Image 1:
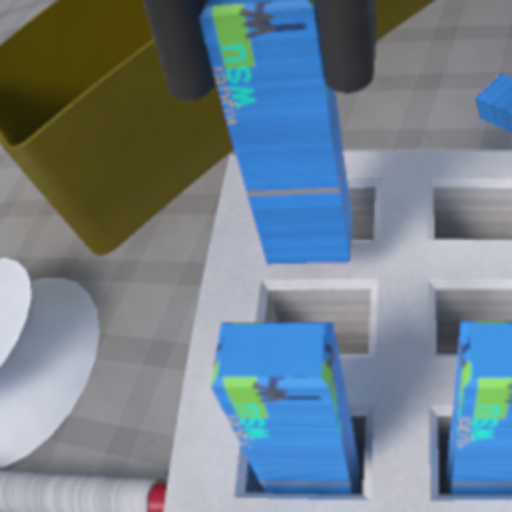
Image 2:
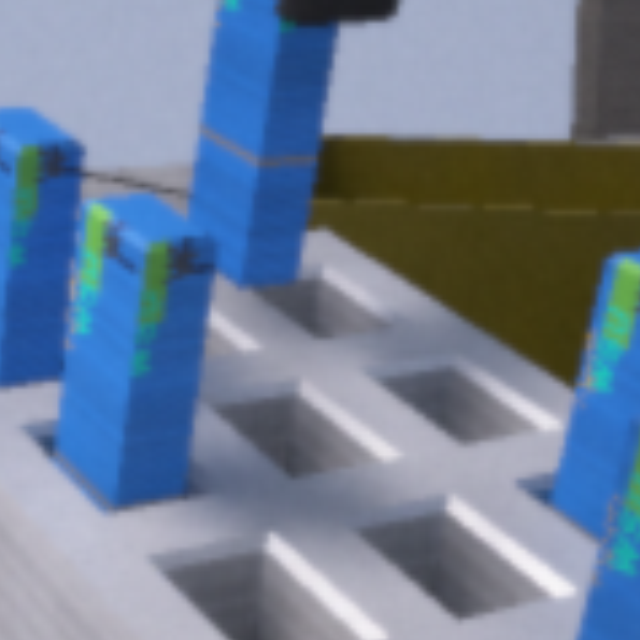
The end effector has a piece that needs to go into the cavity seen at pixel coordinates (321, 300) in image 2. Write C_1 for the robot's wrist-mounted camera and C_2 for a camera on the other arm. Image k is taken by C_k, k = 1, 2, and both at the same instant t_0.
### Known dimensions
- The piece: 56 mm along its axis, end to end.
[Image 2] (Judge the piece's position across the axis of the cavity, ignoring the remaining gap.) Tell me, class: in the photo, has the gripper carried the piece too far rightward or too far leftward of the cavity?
It has carried it too far leftward.

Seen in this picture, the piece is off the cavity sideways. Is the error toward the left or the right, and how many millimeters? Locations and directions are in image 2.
Toward the left, 13.1 mm

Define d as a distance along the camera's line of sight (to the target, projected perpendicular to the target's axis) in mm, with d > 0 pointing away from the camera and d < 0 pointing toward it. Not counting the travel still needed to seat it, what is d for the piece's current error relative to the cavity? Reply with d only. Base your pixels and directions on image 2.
-8.8

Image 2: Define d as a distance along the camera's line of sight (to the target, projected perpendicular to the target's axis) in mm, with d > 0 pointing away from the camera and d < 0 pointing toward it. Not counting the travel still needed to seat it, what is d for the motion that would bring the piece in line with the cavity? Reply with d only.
8.8

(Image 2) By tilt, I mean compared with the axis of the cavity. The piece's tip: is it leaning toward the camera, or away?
toward
